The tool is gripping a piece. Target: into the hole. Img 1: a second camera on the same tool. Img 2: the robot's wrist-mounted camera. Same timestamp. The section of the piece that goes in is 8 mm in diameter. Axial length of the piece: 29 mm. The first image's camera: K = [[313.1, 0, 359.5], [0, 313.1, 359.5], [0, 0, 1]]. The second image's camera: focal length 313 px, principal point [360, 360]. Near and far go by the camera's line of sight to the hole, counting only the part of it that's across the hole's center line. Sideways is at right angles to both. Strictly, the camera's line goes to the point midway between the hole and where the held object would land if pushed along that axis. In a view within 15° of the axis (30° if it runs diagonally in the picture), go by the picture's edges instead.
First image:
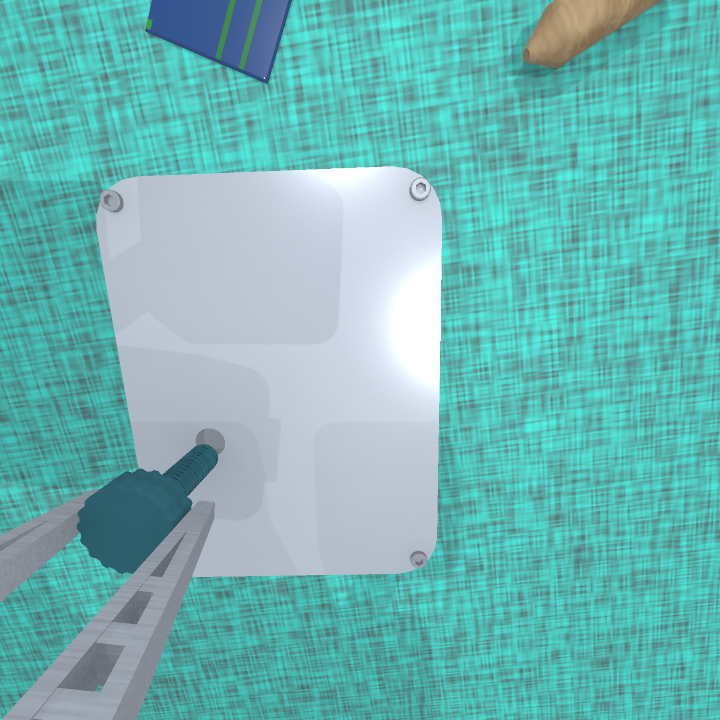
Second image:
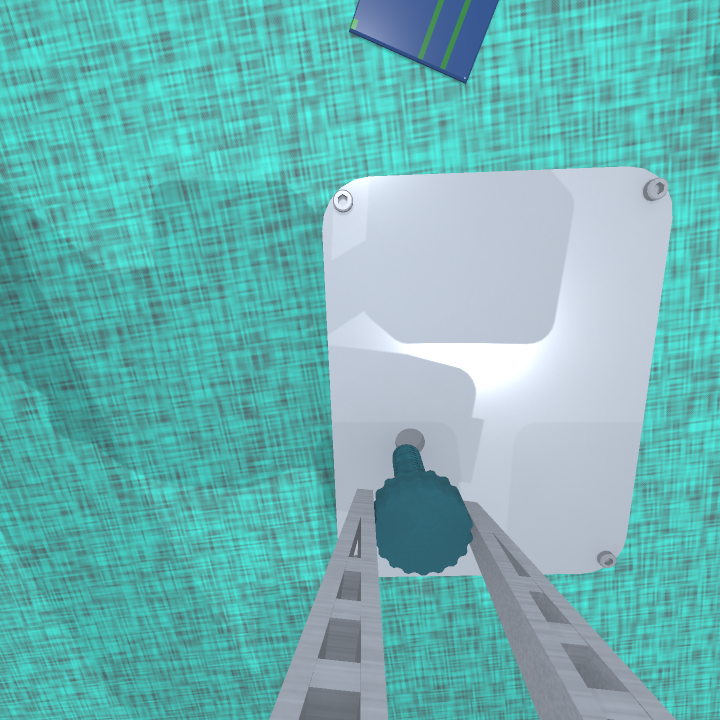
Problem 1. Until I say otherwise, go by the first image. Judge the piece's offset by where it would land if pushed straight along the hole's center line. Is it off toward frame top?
No
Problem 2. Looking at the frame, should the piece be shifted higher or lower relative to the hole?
Higher
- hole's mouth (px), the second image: [410, 442]
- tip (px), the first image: [205, 456]
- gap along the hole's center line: 1.3 mm
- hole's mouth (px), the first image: [210, 442]
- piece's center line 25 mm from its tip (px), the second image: [419, 519]
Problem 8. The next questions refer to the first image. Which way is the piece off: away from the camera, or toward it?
away
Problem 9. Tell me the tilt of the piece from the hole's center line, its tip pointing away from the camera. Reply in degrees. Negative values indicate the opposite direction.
-2
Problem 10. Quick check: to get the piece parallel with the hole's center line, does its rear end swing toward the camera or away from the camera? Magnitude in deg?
toward, 2 deg
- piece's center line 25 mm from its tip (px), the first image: [140, 519]
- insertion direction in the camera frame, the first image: [0.01, -0.19, 0.98]
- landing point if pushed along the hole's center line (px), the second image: [405, 454]
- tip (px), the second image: [406, 456]
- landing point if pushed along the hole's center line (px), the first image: [207, 454]
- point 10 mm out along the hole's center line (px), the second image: [415, 460]
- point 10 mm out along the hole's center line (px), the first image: [191, 460]
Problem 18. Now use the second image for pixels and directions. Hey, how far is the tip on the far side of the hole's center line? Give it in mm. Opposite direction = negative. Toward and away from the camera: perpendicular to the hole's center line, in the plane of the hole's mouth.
3.1
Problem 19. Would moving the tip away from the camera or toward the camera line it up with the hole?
toward
